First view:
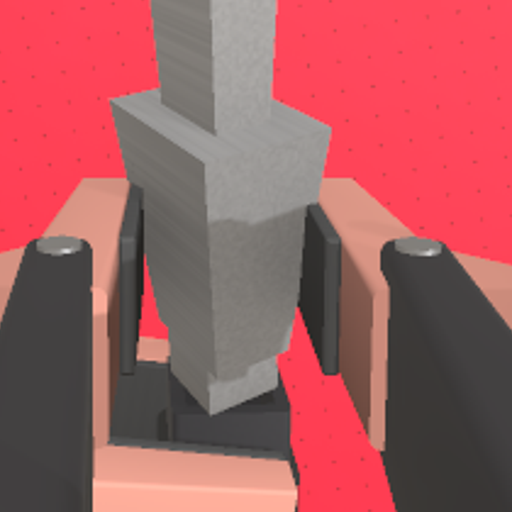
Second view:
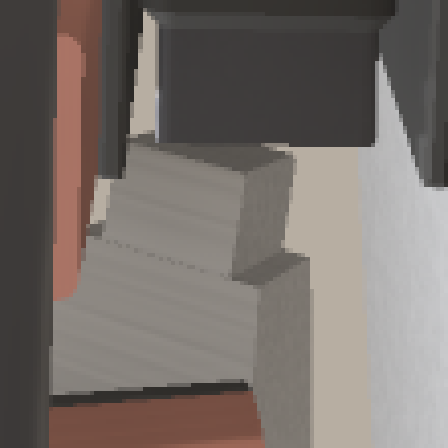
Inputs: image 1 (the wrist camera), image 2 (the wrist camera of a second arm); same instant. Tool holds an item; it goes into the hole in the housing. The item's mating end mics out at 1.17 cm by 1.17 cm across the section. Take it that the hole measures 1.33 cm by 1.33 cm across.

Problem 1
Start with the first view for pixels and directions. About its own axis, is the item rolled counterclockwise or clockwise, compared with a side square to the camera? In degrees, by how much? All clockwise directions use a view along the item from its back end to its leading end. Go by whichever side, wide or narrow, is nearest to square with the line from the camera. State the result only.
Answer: Counterclockwise, 30.8 degrees
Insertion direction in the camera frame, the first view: [-0.01, 0.98, 0.18]
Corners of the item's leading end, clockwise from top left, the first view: (173, 373), (234, 349), (274, 388), (210, 415)
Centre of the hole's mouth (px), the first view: (225, 381)
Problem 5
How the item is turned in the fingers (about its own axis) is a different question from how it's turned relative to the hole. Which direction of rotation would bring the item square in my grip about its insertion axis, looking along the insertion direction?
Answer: Clockwise
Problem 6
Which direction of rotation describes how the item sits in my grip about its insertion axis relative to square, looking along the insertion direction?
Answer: Counterclockwise
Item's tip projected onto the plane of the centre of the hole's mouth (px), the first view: (222, 396)
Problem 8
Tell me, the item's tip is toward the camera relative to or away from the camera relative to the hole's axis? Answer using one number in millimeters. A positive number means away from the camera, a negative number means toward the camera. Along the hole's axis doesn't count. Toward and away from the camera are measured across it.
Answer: -4.3
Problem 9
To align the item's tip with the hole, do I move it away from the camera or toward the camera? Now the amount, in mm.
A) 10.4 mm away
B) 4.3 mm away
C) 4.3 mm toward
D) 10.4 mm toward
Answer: B
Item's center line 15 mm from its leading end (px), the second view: (181, 325)
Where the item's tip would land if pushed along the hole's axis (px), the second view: (210, 117)
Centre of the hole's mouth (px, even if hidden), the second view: (259, 115)
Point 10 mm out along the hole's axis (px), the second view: (256, 232)
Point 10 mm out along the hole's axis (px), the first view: (227, 321)
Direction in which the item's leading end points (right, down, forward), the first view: [0.05, 0.95, 0.32]
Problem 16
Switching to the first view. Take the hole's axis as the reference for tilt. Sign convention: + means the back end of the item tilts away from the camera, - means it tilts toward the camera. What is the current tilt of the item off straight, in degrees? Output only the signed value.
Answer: -8.3
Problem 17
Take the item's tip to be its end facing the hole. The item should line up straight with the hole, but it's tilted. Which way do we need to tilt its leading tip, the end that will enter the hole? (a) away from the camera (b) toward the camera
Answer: b
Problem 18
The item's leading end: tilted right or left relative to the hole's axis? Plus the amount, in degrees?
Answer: Right, 2.5 degrees
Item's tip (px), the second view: (209, 146)
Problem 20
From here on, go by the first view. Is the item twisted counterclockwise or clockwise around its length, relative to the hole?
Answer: Counterclockwise
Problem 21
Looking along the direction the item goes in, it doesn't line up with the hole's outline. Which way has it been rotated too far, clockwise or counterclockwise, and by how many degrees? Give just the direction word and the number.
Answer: counterclockwise 25.7
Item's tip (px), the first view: (223, 380)
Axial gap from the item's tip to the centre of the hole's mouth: 2.5 mm
